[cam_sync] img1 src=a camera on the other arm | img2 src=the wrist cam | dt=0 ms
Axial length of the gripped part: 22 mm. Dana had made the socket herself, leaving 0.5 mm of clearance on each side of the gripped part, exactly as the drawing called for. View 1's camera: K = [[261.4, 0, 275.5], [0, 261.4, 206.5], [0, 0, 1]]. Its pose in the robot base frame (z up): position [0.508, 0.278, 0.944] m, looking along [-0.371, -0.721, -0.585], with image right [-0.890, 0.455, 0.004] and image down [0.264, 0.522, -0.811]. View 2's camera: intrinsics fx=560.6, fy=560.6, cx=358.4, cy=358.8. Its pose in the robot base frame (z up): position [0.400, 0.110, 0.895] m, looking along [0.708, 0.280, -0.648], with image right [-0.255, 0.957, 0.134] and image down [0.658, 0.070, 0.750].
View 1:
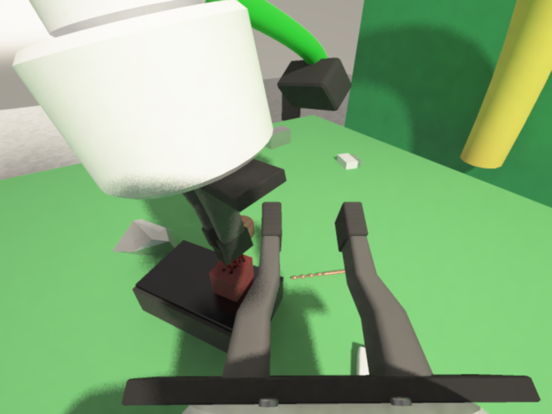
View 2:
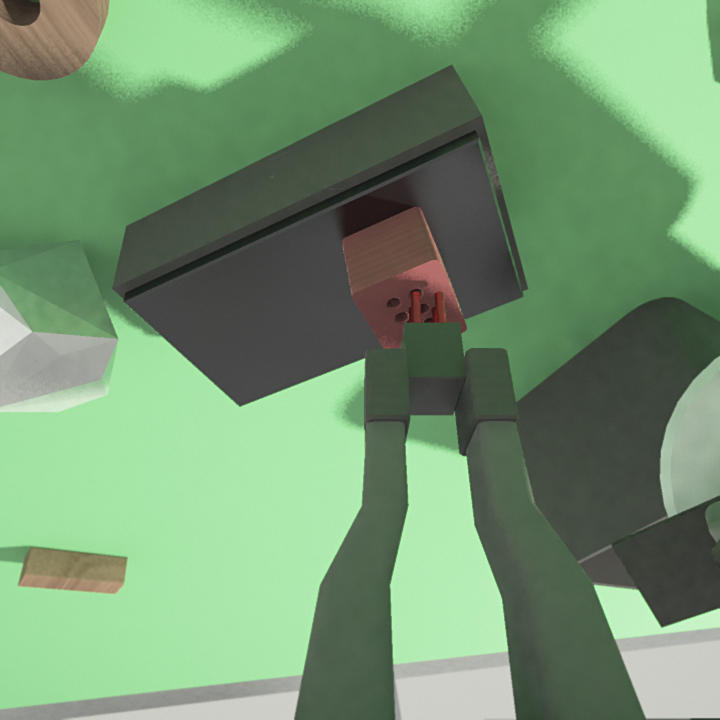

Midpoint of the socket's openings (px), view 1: (231, 265)
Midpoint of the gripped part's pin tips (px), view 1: (236, 263)
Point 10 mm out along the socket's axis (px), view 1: (230, 255)
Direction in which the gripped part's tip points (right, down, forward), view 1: [0.20, 0.79, 0.58]
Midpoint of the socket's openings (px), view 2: (412, 313)
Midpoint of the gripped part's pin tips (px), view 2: (424, 308)
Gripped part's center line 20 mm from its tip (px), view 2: (431, 388)
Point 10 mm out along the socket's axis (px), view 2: (421, 346)
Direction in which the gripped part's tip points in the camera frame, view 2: [-0.01, -0.85, 0.52]
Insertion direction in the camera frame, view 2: [-0.13, -0.75, 0.65]
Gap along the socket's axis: 1 mm
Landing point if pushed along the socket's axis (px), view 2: (423, 304)
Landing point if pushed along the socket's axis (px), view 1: (236, 265)
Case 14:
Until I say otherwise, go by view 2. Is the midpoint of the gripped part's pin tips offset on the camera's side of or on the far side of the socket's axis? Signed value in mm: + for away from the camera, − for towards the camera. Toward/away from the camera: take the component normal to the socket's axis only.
-2
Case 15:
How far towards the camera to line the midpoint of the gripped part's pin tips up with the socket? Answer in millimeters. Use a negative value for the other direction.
-2
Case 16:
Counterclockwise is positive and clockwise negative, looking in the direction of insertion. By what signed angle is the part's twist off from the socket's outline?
-23°
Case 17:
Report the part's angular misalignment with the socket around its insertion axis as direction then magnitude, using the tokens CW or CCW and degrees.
CW 23
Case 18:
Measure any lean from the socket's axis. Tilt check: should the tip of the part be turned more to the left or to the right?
left
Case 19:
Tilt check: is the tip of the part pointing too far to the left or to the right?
right
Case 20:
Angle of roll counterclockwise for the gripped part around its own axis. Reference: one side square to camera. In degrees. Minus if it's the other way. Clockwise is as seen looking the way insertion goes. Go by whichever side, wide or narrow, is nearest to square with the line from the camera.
-9
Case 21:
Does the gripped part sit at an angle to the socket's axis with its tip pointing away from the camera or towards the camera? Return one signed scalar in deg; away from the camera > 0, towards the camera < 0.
-7
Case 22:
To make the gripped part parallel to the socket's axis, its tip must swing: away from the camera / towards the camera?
Away
